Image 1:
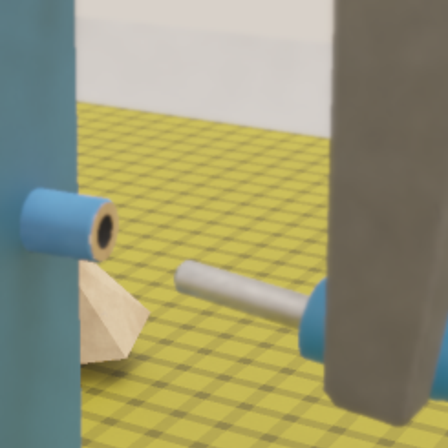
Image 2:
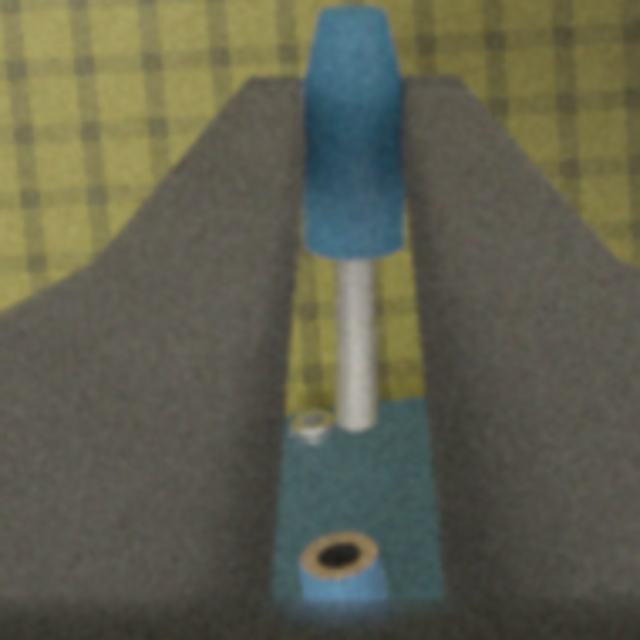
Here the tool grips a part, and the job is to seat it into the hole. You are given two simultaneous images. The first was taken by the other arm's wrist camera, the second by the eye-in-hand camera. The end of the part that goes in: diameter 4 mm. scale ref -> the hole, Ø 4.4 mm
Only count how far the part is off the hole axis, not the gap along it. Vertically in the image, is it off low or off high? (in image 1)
Low

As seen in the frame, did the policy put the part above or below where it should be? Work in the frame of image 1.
Below

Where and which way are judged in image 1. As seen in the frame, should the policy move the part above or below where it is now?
Above

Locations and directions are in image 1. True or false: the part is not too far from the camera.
True

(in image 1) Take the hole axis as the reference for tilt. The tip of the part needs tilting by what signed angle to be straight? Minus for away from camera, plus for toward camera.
+6°

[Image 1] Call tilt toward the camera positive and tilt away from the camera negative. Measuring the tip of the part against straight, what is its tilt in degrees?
-6°

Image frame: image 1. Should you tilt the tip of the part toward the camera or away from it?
toward

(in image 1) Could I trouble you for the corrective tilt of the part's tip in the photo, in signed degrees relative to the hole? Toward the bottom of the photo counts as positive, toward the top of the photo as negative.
+6°

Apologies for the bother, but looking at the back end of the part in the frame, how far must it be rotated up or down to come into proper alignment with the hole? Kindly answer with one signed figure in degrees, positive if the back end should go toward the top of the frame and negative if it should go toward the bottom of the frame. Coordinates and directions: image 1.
+6°

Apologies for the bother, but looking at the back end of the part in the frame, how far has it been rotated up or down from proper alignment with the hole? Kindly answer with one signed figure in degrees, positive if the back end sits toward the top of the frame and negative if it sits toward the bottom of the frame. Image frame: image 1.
-6°
